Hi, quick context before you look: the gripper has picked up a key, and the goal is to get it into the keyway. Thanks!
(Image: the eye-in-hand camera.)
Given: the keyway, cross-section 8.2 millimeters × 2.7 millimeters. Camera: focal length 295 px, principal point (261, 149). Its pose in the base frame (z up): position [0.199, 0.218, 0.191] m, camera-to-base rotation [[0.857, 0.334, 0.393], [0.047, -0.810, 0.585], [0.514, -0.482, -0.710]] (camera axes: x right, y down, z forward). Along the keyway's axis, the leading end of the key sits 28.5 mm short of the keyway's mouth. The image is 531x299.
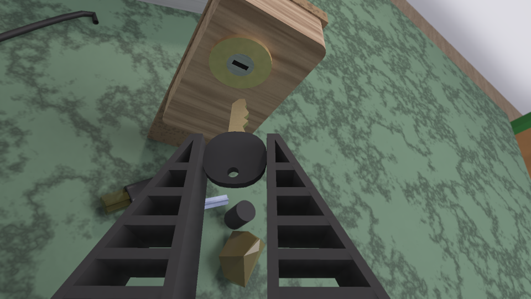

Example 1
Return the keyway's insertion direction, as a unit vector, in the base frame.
[-0.04, 1.00, 0.00]

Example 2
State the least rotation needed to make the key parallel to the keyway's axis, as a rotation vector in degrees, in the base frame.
[0, 0, 2]

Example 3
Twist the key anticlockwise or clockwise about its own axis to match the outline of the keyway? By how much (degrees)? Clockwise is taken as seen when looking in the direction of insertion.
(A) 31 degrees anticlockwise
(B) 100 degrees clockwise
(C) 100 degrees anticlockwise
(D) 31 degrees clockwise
D

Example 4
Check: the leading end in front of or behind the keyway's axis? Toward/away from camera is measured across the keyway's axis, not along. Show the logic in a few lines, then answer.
Leading end at (242, 100), keyway at (240, 65)
Gap along the axis ≈ 28.5 mm
Pushed straight in, it lands at (245, 57)
Its miss has a component of 8.7 px toward the viewer
Scale that way ≈ 1.68 px/mm
Offset = 8.7 / 1.68 = 5.2 mm
Answer: in front

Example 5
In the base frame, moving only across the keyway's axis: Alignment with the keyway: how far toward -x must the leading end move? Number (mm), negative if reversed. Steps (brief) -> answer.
Move to the right ≈ -2.2 mm, along [0.91, 0.03, 0.41]
Move away from the viewer ≈ 5.1 mm, along [0.41, 0.01, -0.91]
x: -2.2 × 0.91 + 5.1 × 0.41 = 0.1 mm
Answer: -0.1
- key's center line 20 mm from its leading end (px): (237, 137)
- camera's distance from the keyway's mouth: 15.0 cm
